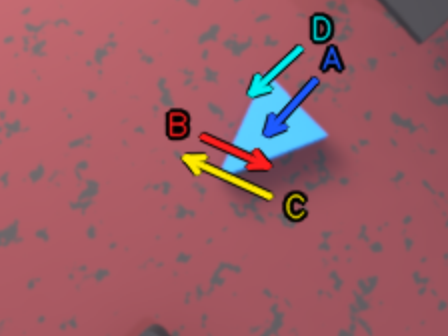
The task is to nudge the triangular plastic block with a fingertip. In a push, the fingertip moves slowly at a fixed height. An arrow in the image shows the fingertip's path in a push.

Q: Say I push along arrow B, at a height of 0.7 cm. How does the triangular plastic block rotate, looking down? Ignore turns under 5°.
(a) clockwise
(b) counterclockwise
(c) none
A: b
